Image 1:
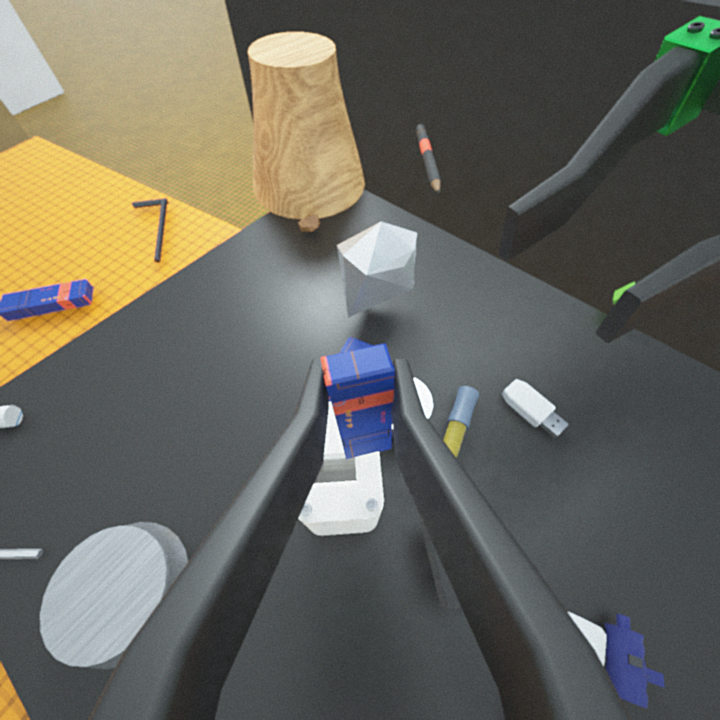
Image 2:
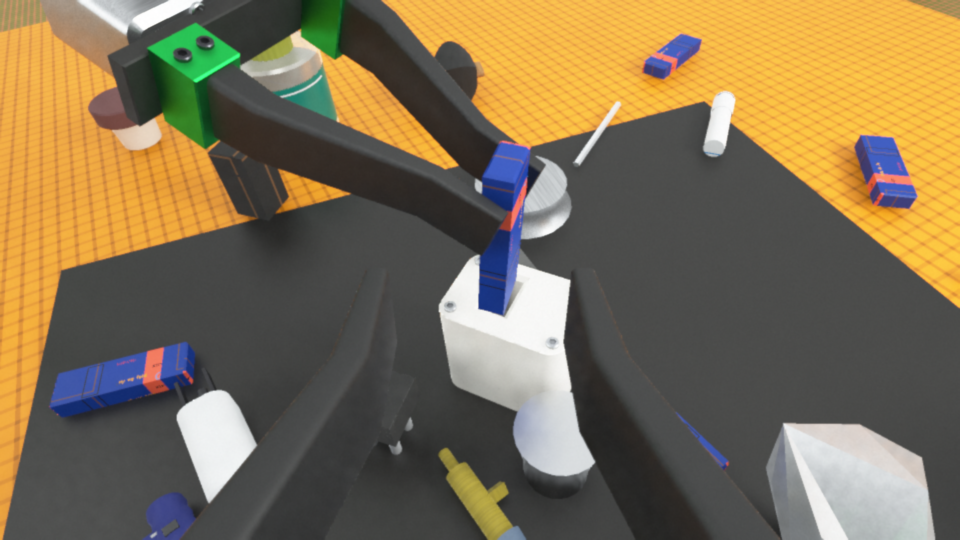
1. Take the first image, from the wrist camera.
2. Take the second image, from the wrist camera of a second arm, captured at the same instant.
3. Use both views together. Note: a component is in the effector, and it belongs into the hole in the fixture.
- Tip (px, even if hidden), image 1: (366, 444)
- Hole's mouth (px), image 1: (333, 469)
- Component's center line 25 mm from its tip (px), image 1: (363, 418)
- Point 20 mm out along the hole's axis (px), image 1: (330, 456)
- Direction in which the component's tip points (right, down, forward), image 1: [0.06, 0.57, 0.82]
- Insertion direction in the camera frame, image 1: [0.00, 0.52, 0.86]
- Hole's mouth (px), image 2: (502, 292)
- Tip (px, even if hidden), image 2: (497, 294)
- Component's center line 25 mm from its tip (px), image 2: (500, 248)
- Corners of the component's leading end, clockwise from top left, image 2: (493, 276), (513, 281), (501, 314), (480, 309)
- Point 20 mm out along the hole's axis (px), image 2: (501, 260)
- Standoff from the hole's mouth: 17.6 mm
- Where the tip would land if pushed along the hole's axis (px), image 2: (498, 322)
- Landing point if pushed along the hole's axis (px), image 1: (365, 455)
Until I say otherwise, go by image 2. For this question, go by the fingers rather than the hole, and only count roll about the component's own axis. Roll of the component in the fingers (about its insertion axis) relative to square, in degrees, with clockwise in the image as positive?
-13°
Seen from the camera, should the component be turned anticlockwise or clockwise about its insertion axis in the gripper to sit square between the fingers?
Clockwise
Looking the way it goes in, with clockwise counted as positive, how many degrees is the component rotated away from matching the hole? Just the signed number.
-9
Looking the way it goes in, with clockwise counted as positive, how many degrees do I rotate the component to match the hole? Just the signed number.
+9
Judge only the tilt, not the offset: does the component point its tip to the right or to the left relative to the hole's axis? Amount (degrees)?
Left, 5°
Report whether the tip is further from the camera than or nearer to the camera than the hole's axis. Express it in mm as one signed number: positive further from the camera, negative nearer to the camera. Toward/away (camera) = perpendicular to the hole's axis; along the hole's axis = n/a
-15.9
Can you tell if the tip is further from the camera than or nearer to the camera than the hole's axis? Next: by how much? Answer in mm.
Nearer, 15.9 mm
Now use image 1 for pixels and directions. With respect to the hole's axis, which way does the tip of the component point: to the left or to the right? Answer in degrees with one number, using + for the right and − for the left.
3
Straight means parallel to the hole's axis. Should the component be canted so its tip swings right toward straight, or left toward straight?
Left
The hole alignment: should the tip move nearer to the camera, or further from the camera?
Nearer
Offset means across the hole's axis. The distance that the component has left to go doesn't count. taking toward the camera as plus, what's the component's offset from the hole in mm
-4.8 mm
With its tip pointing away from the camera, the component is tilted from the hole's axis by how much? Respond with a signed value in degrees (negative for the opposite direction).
-4
